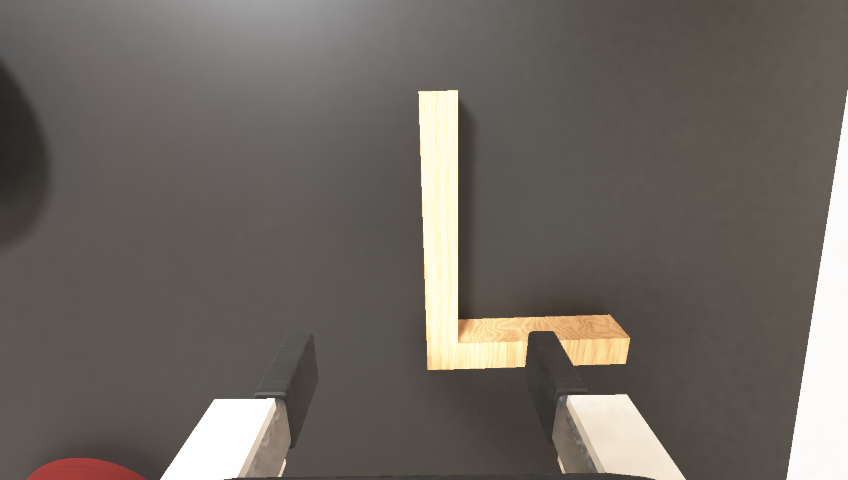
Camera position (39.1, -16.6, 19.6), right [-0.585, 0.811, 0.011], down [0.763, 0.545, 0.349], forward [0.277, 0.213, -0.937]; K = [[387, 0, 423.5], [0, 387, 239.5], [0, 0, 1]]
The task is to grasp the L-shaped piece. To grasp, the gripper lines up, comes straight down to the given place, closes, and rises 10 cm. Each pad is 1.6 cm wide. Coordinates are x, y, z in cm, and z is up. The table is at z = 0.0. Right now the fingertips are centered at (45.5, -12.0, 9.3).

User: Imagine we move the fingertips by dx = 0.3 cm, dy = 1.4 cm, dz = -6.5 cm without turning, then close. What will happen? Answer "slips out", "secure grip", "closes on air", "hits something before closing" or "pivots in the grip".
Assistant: closes on air

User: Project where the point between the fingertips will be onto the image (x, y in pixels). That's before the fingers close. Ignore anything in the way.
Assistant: (440, 290)
